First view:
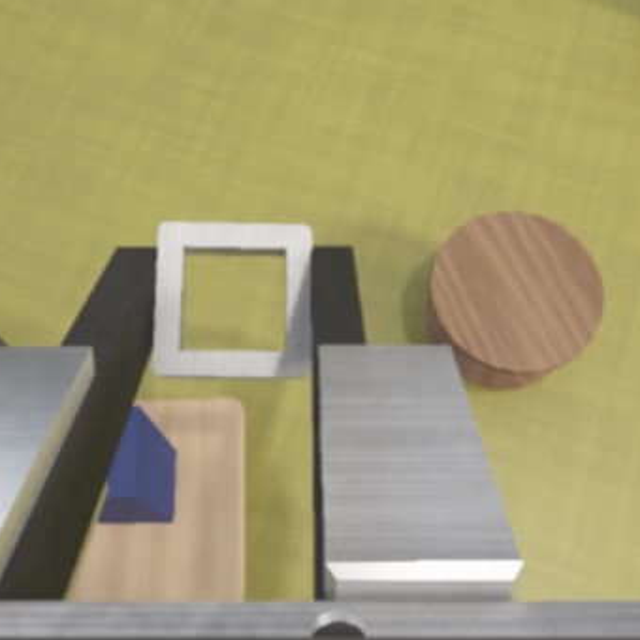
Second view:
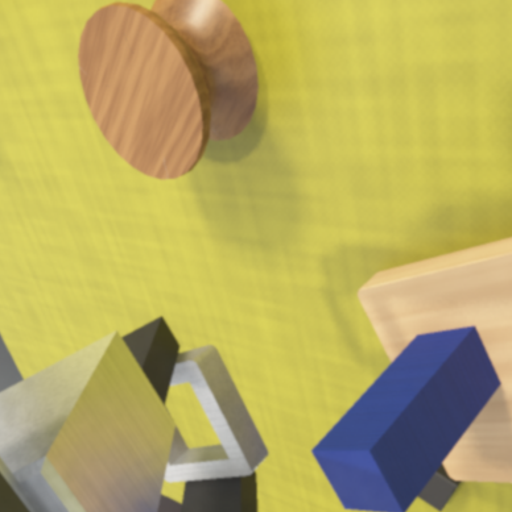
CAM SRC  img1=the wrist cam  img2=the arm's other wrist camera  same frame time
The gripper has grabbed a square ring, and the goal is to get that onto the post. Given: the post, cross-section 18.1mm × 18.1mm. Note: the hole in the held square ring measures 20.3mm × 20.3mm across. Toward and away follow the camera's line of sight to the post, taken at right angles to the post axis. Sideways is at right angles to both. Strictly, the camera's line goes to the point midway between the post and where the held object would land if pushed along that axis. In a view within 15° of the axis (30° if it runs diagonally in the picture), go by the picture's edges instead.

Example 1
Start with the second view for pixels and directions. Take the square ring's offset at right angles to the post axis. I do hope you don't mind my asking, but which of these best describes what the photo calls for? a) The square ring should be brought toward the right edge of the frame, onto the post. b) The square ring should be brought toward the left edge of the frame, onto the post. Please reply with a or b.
a
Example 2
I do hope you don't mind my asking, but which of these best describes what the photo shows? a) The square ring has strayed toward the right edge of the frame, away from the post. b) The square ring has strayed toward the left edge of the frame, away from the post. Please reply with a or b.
b
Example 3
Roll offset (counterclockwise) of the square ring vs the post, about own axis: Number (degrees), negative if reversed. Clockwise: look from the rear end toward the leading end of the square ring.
-1
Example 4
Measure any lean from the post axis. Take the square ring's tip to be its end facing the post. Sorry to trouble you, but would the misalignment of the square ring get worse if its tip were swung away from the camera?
Yes
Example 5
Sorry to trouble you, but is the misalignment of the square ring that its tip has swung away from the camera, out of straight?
Yes
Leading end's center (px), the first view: (234, 304)
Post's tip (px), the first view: (91, 451)
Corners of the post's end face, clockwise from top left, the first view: (50, 407), (138, 405), (134, 496), (41, 498)
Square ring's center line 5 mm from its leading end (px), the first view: (234, 300)
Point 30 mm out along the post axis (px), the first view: (47, 419)
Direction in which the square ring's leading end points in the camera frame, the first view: [-0.07, 0.21, 0.98]
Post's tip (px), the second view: (356, 481)
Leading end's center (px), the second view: (198, 409)
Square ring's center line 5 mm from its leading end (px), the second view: (186, 419)
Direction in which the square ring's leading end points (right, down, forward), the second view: [0.54, -0.50, 0.68]
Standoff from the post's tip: 9.5 mm
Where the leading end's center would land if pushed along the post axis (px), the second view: (223, 386)
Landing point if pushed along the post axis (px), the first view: (238, 320)
